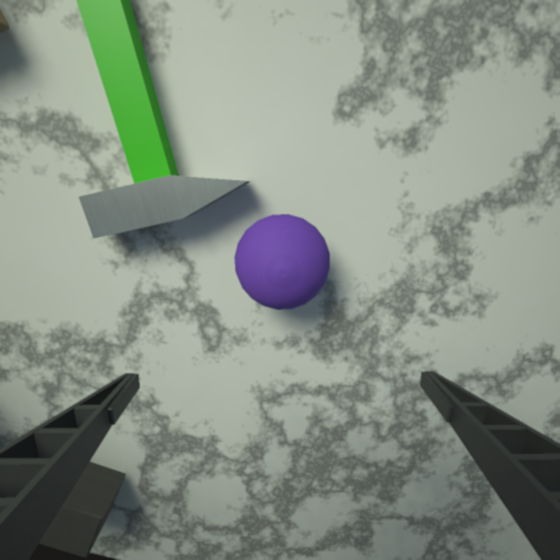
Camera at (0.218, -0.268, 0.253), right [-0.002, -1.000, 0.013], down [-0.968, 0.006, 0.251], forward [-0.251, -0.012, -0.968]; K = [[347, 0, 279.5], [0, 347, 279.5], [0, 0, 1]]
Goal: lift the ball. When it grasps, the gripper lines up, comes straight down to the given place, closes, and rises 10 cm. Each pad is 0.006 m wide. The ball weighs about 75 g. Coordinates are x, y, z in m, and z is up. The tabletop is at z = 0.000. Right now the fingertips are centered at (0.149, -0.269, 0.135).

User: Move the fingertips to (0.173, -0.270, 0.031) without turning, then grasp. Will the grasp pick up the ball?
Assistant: Yes

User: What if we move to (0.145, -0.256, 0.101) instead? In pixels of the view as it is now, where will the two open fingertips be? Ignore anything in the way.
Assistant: (141, 350) and (363, 349)

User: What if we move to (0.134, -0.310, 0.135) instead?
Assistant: (249, 412) and (520, 410)
